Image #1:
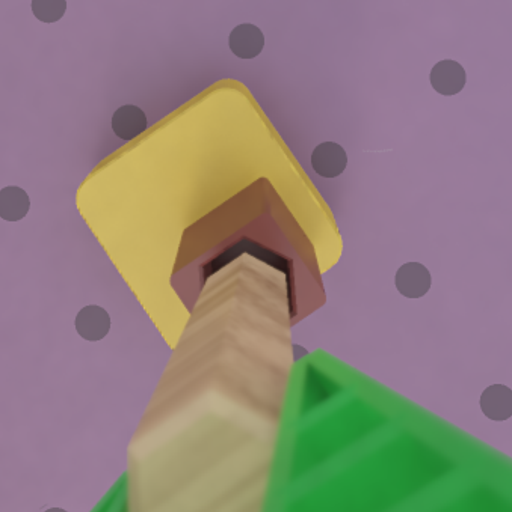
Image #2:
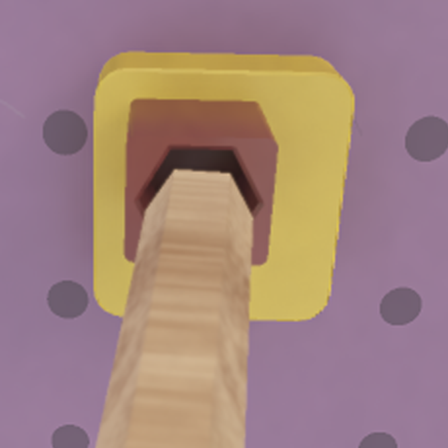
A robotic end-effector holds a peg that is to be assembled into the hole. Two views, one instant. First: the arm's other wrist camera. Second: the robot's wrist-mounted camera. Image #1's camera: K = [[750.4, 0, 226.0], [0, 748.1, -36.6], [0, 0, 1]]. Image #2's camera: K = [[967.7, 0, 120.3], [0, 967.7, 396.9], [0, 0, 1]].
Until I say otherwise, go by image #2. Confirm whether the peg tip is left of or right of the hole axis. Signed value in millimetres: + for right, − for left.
-0.1

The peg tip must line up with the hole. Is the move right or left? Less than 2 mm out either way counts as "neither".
neither

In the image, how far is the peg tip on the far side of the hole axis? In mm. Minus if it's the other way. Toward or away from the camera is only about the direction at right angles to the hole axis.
0.0

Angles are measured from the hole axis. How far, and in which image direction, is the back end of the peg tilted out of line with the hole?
7° to the left

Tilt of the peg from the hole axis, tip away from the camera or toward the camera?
toward

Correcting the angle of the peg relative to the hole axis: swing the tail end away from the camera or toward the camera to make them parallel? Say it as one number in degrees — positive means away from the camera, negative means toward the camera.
-10
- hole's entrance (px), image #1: x=247, y=289
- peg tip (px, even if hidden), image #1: x=248, y=298
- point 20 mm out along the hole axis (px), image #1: x=247, y=335
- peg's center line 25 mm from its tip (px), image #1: x=243, y=328
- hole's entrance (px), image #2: x=198, y=202
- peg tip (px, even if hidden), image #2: x=199, y=210
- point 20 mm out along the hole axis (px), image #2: x=204, y=242
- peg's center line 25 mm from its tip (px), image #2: x=189, y=292
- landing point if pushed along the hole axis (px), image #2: x=198, y=202
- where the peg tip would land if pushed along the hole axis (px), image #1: x=248, y=289
